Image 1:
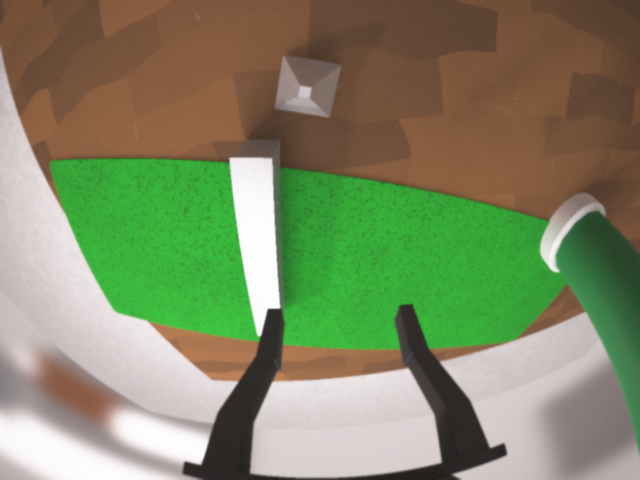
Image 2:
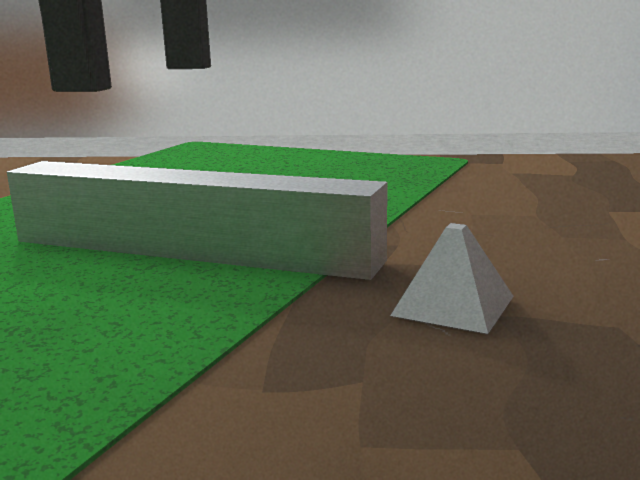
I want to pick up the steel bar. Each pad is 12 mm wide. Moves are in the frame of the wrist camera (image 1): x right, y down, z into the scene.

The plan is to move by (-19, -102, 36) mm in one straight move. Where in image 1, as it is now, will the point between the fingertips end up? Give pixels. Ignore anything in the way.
(308, 144)

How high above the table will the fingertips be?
-15 mm

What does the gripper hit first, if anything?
The steel bar

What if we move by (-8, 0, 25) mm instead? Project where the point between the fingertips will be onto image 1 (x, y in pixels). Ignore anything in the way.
(324, 304)

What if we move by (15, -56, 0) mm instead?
(371, 206)

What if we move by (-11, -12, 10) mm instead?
(319, 289)

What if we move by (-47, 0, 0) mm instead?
(251, 313)

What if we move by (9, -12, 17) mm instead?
(354, 286)

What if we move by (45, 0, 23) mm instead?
(409, 302)

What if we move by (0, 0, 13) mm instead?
(339, 309)

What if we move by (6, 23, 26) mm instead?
(345, 338)
